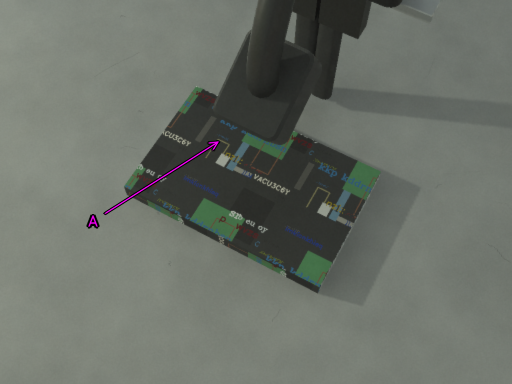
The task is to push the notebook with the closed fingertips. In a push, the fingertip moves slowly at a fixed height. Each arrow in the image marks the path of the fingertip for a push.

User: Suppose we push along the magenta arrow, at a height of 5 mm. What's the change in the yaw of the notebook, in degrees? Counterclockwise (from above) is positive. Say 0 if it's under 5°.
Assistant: -34
